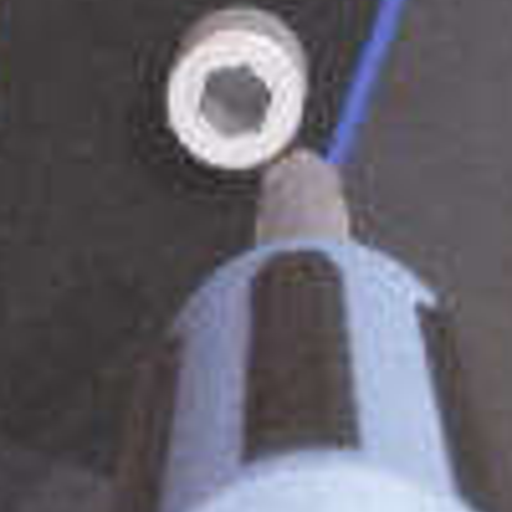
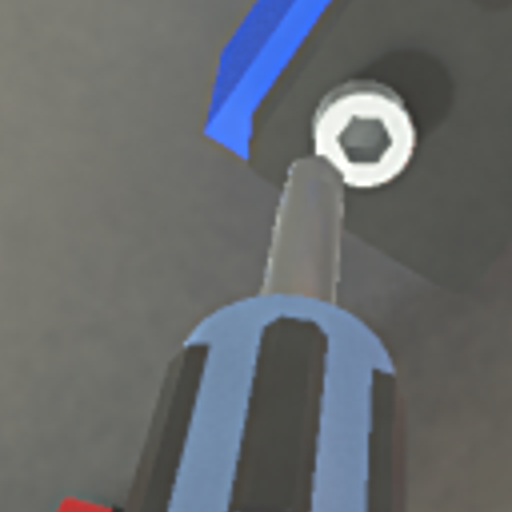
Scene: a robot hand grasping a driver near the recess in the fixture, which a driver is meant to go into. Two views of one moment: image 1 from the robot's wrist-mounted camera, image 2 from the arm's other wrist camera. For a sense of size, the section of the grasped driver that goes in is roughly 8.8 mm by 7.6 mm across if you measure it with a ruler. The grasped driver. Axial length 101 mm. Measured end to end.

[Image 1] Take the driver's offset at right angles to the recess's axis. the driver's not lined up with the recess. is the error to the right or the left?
to the right
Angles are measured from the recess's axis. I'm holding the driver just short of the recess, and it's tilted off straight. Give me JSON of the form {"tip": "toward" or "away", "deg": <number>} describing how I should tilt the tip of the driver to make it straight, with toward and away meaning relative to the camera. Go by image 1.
{"tip": "toward", "deg": 8}
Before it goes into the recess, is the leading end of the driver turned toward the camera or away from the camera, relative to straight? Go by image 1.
away
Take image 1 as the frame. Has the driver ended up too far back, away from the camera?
No
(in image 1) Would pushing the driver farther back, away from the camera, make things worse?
No
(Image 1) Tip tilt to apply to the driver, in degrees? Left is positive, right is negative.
-2°
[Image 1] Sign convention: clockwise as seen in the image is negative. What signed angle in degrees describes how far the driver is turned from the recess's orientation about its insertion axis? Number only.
18
